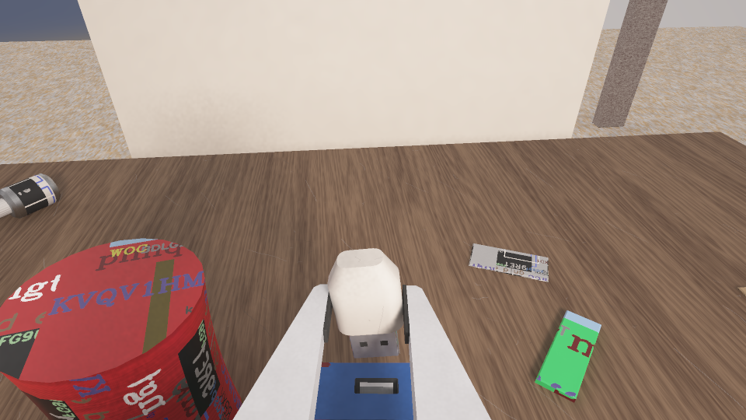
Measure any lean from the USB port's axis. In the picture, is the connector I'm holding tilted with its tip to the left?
No

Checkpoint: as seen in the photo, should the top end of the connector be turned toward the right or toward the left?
right

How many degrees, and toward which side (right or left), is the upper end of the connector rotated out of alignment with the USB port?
7° to the left

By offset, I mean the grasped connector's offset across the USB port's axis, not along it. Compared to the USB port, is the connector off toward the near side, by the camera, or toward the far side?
Toward the far side, 1.3 mm.

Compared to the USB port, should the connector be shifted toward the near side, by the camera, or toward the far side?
Toward the near side, 1.3 mm.

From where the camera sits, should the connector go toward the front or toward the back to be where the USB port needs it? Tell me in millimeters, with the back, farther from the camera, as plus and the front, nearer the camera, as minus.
-1.3 mm
